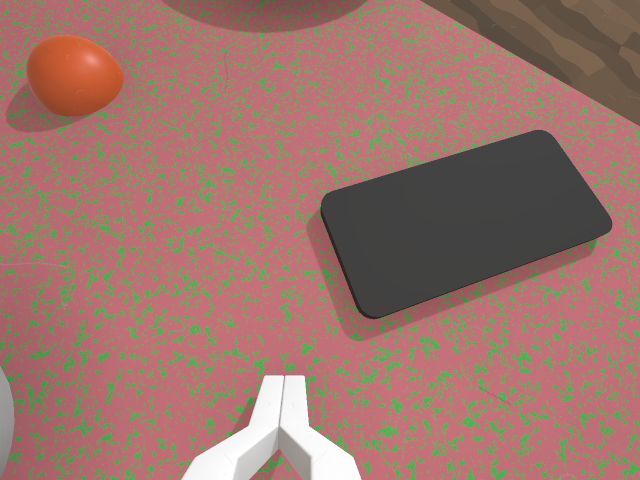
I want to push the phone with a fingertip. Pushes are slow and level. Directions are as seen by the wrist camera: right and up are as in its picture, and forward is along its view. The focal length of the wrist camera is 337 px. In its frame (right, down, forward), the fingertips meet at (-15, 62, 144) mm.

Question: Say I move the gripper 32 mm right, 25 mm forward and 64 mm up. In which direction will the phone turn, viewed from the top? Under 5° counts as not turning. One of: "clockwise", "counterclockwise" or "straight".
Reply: clockwise

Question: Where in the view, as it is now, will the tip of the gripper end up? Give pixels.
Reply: (353, 236)

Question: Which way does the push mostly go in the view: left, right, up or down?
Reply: up

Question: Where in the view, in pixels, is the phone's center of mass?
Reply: (463, 215)

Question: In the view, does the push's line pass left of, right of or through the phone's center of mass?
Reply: Left of it

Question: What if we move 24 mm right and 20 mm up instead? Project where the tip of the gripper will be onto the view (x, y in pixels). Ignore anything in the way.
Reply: (341, 339)
